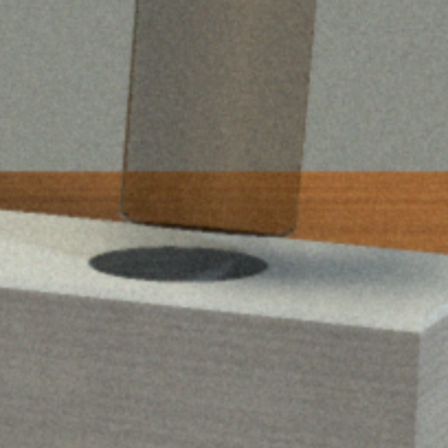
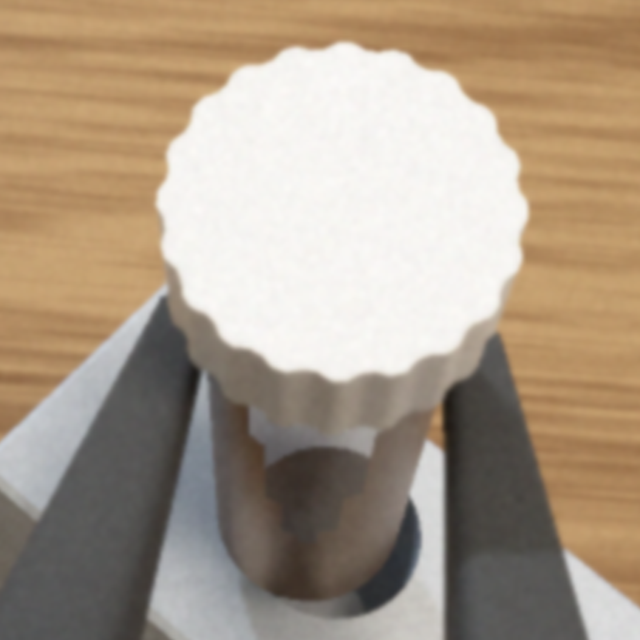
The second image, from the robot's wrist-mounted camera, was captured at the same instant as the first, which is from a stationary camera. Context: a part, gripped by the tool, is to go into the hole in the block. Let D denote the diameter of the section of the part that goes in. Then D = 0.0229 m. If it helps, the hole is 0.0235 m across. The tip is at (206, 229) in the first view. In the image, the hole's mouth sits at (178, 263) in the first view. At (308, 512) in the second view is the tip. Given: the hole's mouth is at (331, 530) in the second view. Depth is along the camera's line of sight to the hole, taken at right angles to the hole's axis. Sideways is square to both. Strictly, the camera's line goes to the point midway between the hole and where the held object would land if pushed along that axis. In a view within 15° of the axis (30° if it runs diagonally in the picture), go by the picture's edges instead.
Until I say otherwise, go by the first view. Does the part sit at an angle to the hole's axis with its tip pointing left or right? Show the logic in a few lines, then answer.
Tip at (206, 229)
20 mm back along its center line: (220, 70)
If it were straight, that would be at (208, 71)
The difference has a component of 11.4 px right
At about 7.87 px/mm, that's 11.4 / 7.87 = 1.4 mm
Its upper end leans asin(1.4 / 20) = 4° that way, so its tip points left
So: Left
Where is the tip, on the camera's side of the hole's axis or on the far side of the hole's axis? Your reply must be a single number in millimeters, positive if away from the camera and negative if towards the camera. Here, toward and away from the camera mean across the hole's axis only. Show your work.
The first view: tip at (206, 229), hole at (178, 263)
The second view: tip at (308, 512), hole at (331, 530)
Let g be the gap along the axis, d the offset away from the first view's camera, and s the offset to the right in the first view
s ≈ 3.6 mm
In the first view it looks 4.4 mm out along the axis: 0.98 g + 0.2 d = 4.4
In the second view it looks 0.9 mm out along the axis: 0.4 g - 0.91 d - 0.08 s = 0.9
Solving: g = 4.4 mm, d = 0.6 mm
So: 0.6
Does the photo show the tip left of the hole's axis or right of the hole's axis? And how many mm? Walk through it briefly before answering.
Tip at (206, 229), hole at (178, 263)
Gap along the axis ≈ 4.4 mm
Pushed straight in, it lands at (206, 263)
Its miss has a component of 28.0 px right
Scale that way ≈ 7.71 px/mm
Offset = 28.0 / 7.71 = 3.6 mm
So: Right, 3.6 mm
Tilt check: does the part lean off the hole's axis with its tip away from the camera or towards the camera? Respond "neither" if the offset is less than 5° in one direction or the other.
Towards
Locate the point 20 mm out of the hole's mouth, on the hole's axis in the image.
(179, 106)
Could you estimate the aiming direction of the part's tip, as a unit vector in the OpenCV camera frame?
[-0.09, 0.97, 0.23]
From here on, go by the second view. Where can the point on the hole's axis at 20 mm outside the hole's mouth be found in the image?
(357, 467)
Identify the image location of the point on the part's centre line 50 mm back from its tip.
(323, 376)
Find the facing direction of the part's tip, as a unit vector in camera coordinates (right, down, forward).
[0.00, 0.38, 0.92]
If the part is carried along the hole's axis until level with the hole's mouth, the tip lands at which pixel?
(303, 525)
